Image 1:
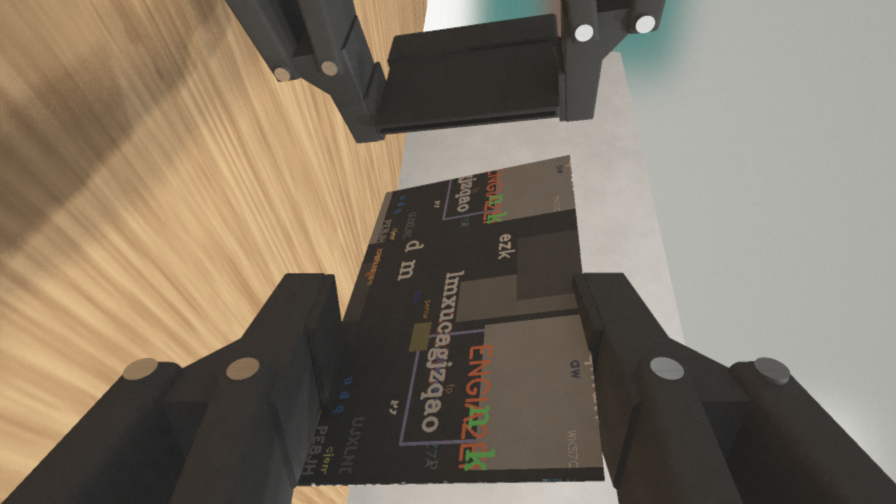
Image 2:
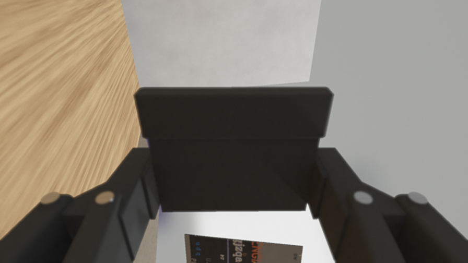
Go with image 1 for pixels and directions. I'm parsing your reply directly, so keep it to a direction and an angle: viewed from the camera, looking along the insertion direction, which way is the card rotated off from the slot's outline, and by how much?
counterclockwise 8°
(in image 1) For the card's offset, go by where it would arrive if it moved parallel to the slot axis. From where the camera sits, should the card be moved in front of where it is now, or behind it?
in front
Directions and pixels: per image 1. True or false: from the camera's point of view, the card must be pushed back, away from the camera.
False
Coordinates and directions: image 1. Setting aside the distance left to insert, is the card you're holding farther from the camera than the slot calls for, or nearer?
Farther
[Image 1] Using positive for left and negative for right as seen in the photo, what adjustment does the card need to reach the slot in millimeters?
+4 mm
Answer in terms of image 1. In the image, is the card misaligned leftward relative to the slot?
No
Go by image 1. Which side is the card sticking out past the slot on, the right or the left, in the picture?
right
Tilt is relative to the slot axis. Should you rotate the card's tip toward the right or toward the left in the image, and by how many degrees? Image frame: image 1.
Toward the left, 2°
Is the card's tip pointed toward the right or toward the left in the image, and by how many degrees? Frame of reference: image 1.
Toward the right, 2°
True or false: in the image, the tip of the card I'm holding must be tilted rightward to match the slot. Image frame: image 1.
False
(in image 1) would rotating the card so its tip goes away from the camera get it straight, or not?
no
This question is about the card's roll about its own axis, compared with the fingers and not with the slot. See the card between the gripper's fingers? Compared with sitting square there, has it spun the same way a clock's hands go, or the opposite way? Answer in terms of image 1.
It has spun the opposite way to a clock's hands, by 18°.
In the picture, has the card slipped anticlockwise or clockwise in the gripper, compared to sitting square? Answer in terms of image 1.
anticlockwise
